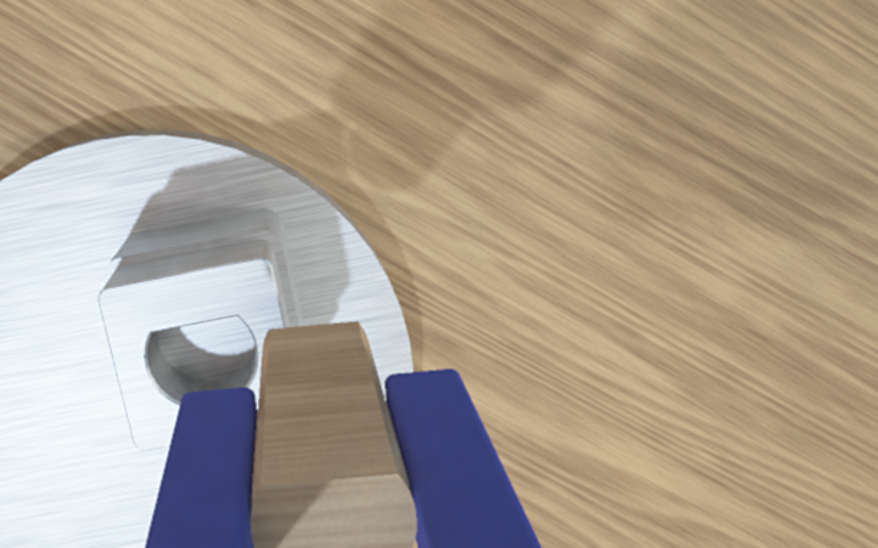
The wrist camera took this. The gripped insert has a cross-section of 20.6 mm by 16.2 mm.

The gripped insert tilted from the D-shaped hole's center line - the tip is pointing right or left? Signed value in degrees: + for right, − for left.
0
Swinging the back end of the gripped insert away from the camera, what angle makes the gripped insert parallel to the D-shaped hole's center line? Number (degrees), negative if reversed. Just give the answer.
+1
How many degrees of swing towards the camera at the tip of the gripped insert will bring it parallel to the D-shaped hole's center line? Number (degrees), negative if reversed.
+1
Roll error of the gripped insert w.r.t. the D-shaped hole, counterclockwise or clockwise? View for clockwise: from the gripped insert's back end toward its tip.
clockwise
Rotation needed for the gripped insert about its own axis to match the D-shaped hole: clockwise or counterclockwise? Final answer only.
counterclockwise
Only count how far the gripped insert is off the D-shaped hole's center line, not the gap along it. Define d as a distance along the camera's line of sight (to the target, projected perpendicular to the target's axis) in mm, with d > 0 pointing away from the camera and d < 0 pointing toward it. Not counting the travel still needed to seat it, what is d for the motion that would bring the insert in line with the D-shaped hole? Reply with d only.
7.3
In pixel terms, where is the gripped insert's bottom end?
(316, 354)
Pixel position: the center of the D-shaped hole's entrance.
(201, 356)
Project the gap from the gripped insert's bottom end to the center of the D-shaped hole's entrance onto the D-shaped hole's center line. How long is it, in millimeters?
9.9 mm
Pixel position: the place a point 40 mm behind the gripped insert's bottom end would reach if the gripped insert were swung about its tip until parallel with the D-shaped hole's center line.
(329, 492)
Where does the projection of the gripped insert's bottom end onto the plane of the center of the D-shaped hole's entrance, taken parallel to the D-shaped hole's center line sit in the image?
(313, 332)
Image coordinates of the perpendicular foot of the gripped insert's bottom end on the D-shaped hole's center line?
(195, 380)
